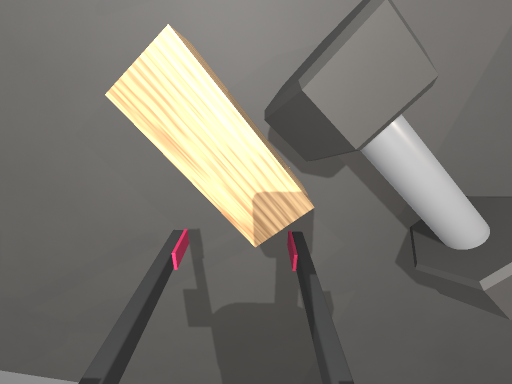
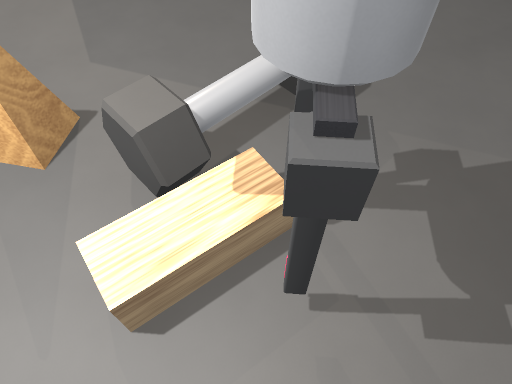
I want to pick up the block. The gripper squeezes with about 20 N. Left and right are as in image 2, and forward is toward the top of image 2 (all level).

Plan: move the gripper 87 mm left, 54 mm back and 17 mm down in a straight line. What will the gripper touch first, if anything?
The block
